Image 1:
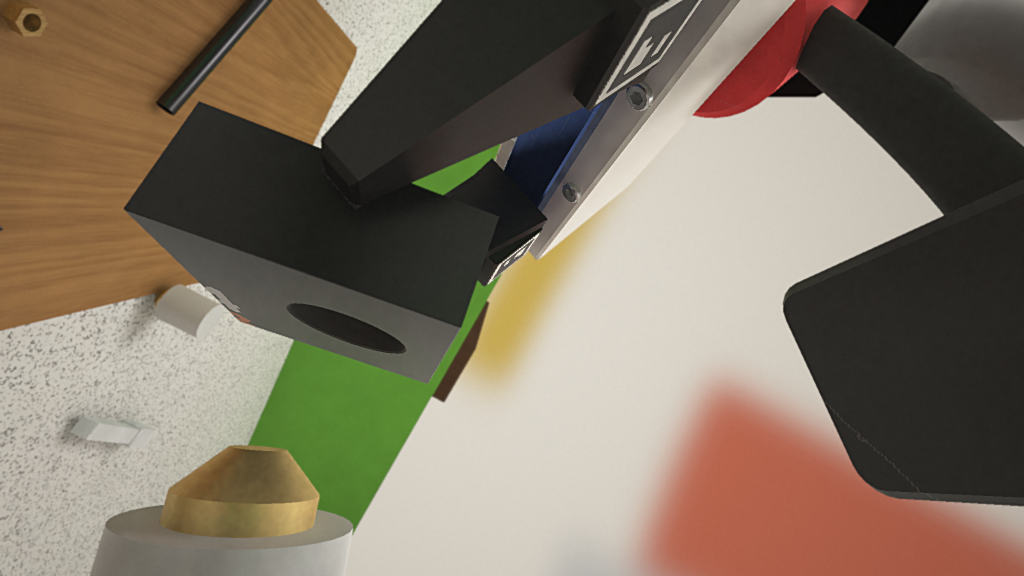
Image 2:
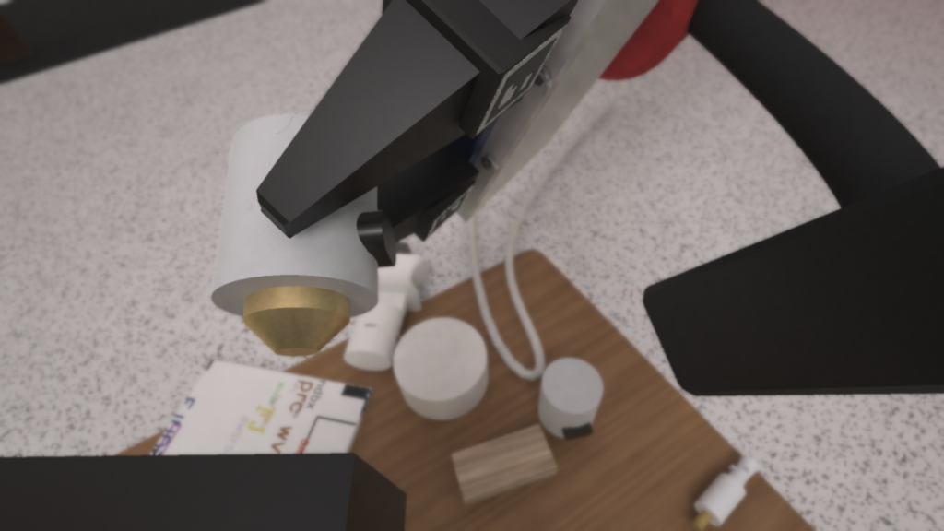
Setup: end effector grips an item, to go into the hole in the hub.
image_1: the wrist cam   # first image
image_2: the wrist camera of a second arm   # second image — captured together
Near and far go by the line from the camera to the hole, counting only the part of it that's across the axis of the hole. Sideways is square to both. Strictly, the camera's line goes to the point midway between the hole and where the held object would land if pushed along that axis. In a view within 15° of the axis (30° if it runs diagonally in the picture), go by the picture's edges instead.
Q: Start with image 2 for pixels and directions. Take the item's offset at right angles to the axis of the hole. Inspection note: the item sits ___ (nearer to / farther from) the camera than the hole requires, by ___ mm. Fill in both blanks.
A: Farther from, 1.1 mm
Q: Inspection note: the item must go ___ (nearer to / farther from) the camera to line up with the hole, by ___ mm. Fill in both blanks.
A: Nearer to, 1.1 mm
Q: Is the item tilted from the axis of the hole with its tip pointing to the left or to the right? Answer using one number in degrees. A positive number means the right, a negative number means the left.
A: 8.9
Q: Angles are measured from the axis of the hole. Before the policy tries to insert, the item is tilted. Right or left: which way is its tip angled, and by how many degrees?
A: Right, 8.9 degrees
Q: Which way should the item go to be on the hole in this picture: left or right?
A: left
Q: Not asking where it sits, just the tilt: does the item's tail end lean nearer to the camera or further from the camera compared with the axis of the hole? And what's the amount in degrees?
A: 8.1° nearer
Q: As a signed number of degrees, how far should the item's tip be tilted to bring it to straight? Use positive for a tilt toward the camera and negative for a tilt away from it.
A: +8.1°
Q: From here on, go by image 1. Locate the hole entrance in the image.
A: (347, 330)
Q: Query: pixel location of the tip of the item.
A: (258, 448)
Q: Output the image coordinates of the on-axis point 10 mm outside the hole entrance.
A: (320, 392)
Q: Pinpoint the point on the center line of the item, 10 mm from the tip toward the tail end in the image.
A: (238, 531)
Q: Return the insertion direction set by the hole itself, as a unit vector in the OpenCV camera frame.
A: [0.27, -0.88, 0.38]
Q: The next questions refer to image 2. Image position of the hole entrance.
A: (222, 475)
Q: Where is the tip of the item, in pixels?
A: (296, 352)
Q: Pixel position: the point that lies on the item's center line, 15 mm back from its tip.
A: (301, 269)
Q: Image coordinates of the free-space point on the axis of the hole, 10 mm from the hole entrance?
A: (242, 402)
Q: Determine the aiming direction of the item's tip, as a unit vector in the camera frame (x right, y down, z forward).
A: [0.09, 0.93, -0.37]
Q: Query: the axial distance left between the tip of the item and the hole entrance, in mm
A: 19.4
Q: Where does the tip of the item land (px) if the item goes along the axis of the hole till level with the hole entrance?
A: (269, 478)
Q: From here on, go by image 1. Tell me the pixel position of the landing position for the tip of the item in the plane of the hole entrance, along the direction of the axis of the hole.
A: (321, 313)
